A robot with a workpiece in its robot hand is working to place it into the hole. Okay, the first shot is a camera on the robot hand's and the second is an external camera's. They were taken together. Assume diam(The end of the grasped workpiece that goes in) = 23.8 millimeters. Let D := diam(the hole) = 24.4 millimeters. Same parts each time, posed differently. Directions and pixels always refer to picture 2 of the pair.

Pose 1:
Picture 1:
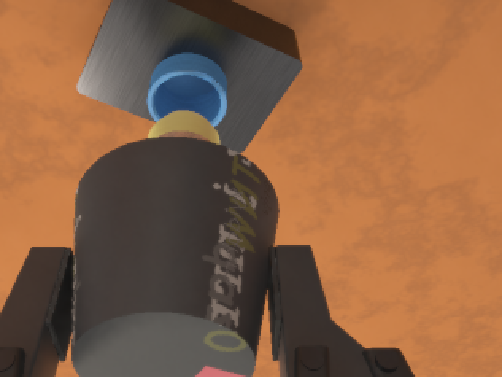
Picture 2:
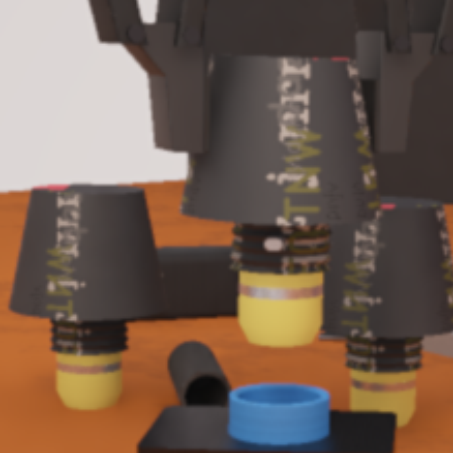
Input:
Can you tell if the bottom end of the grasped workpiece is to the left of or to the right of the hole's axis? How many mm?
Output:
0 mm

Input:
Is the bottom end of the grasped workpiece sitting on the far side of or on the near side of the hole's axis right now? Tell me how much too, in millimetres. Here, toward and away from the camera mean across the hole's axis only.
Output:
0 mm

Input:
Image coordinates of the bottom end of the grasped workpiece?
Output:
[280, 340]

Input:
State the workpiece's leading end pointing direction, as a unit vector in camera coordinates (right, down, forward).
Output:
[-0.03, 0.99, 0.17]

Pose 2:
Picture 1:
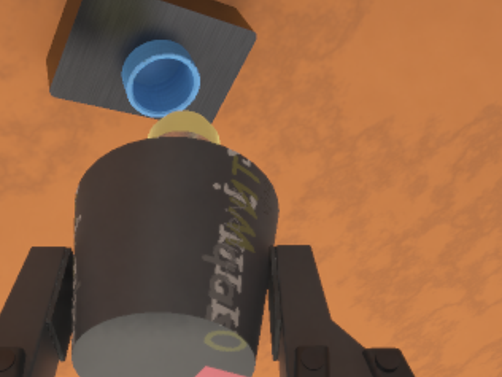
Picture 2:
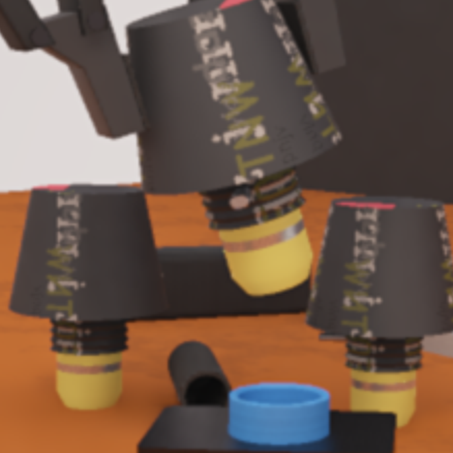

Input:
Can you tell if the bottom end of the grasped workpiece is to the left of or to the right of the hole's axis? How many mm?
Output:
1 mm left

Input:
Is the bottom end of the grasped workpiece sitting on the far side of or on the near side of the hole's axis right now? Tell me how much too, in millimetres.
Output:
2 mm to the far side

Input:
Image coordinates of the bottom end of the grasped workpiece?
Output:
[277, 282]

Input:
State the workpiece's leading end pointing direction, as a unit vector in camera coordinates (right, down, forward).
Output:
[0.23, 0.92, 0.32]

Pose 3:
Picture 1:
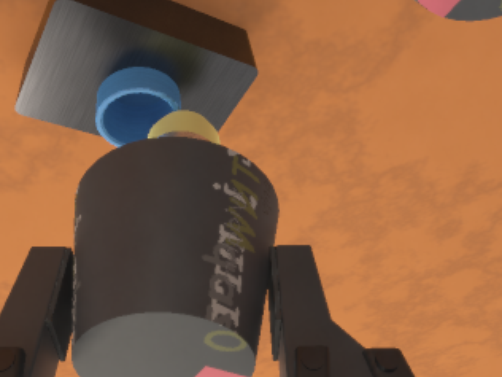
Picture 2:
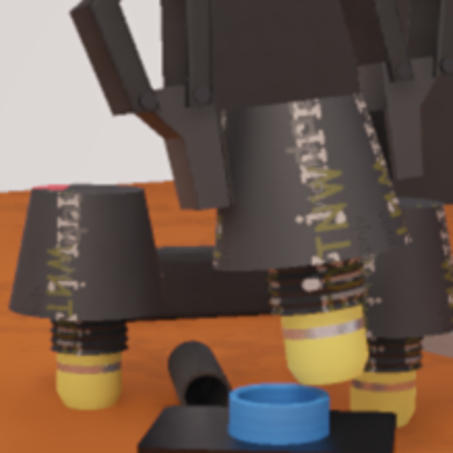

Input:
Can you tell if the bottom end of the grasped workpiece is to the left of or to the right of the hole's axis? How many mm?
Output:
15 mm right

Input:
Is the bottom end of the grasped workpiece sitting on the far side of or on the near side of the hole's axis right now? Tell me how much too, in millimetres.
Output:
4 mm to the far side

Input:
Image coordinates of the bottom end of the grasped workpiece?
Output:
[330, 377]

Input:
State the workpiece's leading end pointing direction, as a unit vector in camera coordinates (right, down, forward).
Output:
[0.12, 0.98, 0.15]
